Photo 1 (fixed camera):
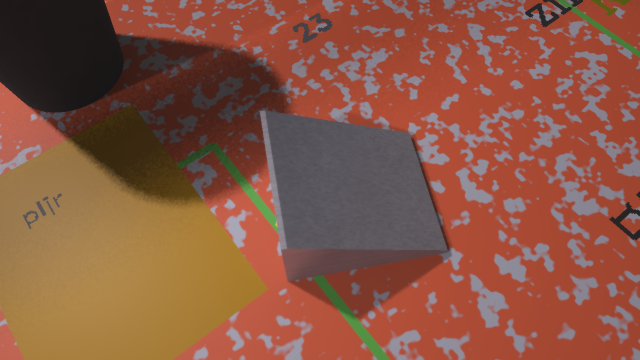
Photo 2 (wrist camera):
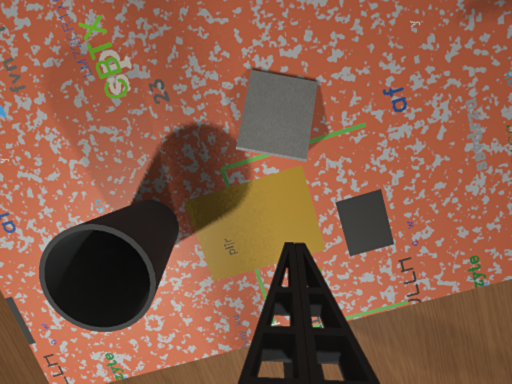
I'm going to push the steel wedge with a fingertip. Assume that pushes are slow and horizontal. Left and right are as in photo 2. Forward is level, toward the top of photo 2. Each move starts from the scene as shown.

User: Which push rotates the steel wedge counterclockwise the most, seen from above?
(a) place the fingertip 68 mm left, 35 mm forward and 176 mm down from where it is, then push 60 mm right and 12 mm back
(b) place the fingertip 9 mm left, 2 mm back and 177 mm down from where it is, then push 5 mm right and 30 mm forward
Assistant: (a)
